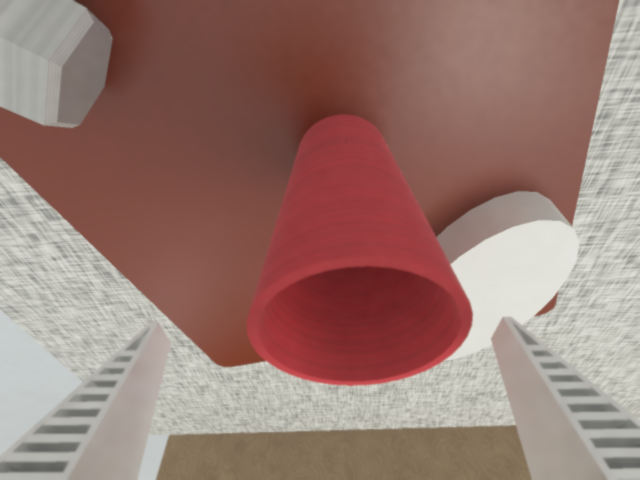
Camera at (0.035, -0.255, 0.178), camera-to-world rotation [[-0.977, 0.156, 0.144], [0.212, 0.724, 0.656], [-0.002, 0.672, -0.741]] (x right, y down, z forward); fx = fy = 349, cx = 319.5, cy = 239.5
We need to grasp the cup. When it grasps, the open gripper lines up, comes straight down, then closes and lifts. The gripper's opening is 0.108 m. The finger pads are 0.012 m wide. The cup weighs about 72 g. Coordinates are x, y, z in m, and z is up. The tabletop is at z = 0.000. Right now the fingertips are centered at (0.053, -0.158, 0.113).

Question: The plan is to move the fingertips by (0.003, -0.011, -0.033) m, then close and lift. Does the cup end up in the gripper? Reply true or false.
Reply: true

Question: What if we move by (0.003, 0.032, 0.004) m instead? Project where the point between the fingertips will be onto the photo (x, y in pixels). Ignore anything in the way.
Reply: (337, 386)

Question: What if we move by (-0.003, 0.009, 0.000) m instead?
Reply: (343, 343)

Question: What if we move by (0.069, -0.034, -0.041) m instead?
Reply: (129, 209)

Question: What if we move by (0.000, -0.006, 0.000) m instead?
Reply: (325, 319)

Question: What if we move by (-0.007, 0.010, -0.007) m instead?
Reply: (353, 326)

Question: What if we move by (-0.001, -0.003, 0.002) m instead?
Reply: (331, 330)

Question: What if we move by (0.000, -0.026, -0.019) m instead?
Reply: (312, 232)

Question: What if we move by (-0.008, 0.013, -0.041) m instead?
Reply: (351, 263)
